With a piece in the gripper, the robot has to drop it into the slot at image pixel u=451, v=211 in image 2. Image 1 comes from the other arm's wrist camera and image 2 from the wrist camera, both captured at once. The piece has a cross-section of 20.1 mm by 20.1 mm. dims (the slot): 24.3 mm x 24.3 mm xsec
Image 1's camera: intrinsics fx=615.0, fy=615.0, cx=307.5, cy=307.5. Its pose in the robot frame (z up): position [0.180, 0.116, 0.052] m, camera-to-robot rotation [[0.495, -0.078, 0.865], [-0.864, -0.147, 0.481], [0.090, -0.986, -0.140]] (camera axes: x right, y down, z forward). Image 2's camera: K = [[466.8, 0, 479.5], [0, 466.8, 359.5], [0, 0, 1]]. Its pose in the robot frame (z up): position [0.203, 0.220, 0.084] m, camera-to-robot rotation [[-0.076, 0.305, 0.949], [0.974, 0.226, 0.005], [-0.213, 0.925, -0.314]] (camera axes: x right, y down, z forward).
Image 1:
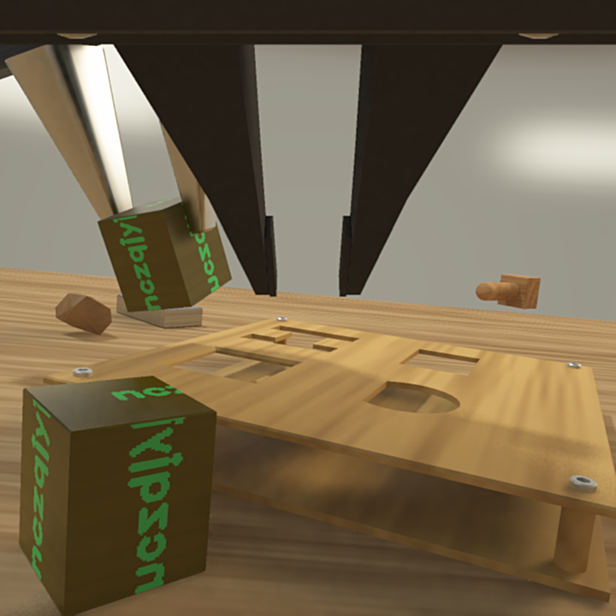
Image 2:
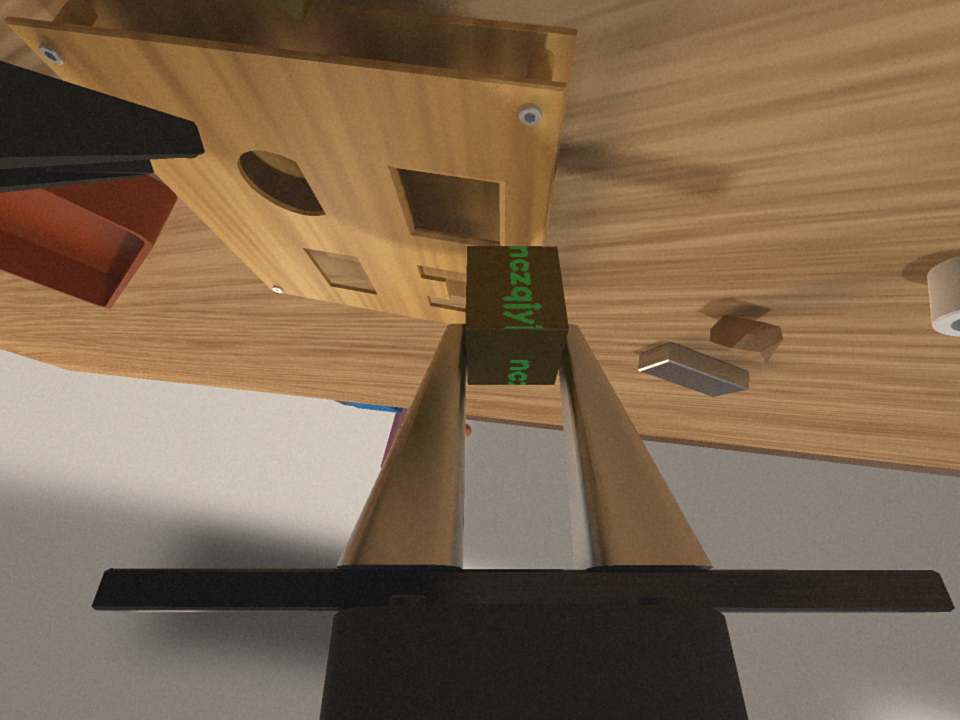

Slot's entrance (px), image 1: (232, 362)
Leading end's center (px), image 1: (181, 295)
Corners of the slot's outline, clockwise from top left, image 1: (163, 363), (216, 347), (295, 362), (252, 381)
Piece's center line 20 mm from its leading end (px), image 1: (158, 222)
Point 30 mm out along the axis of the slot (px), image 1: (241, 243)
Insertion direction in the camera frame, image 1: [-0.09, 0.99, 0.14]
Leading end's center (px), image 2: (509, 278)
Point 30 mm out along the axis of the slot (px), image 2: (421, 318)
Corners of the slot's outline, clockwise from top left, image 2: (395, 170), (498, 185), (499, 246), (414, 232)
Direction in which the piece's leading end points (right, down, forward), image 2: [0.00, -0.81, 0.58]
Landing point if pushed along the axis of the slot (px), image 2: (520, 227)
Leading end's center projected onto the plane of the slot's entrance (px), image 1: (178, 350)
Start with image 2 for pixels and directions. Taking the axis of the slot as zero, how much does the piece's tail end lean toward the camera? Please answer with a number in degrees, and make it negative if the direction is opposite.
19
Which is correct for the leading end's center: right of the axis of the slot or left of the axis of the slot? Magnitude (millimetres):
Right, 17.8 mm
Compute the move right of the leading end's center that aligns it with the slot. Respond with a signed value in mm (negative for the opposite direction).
-17.8
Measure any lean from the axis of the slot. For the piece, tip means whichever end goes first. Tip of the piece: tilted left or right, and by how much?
Left by 9°
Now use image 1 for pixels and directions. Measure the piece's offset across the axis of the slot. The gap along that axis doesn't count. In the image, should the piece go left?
No
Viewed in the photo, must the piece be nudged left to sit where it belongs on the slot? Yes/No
No
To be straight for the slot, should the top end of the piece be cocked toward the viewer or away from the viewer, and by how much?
Away from the viewer, 8°
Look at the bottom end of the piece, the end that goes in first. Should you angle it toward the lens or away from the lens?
toward
